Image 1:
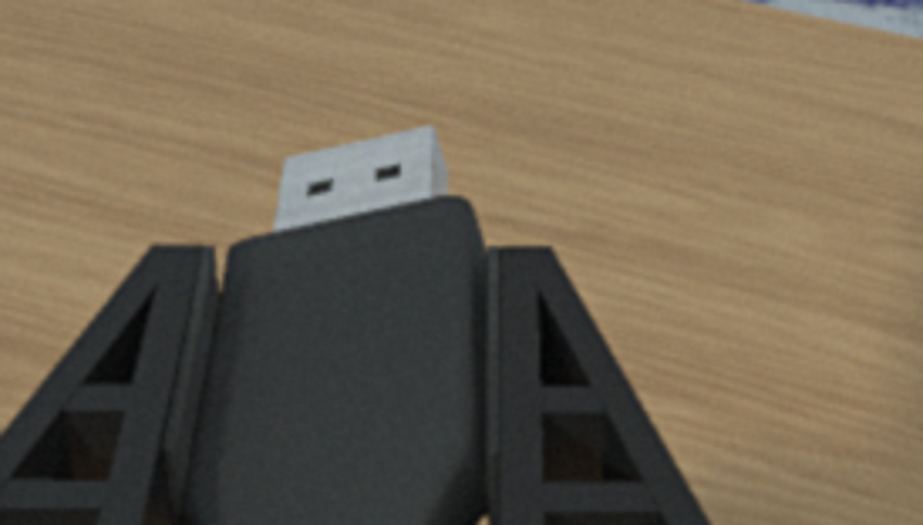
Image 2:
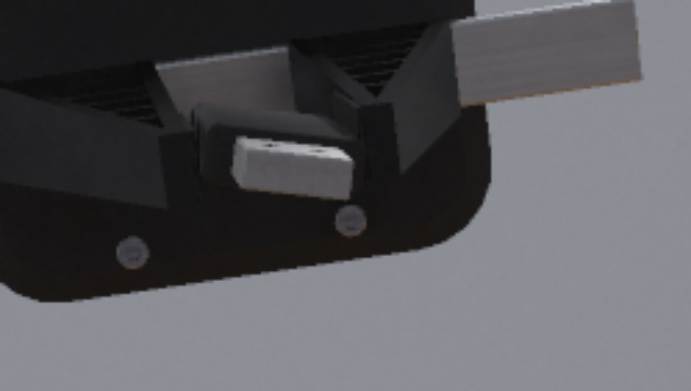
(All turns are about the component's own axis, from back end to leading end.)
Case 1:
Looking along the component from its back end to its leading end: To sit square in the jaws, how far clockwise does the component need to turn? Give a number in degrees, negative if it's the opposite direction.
15
